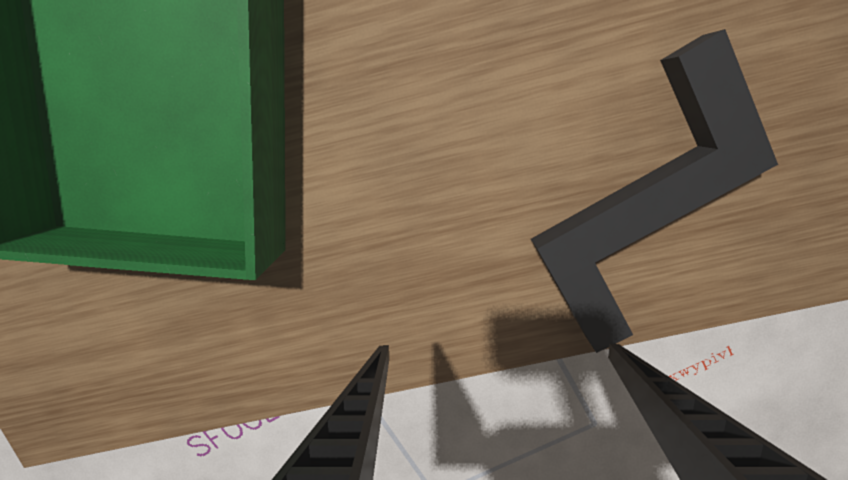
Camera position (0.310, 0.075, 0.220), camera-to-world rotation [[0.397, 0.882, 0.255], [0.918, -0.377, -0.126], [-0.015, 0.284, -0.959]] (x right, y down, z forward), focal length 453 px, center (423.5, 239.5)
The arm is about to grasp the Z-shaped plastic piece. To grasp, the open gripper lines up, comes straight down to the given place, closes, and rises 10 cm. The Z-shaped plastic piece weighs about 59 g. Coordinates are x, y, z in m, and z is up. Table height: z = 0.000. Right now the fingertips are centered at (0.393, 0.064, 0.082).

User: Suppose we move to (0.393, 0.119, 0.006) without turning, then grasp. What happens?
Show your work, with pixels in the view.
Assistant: Open fingertips: (504, 233) and (659, 231)
Their height above the table: 0.006 m
Way in: clear.
The fingers overlap it by 0.010 m from their tips.
Width at the pads: 0.044 m
Once gripped, the pads press on it about 20° from head-on.
Weight: about 59 g
Center of mass: (646, 204), 0.028 m horizontally from the middle of where it's gripped
The pads can hold that.
Answer: It's held firmly, and lifts cleanly.
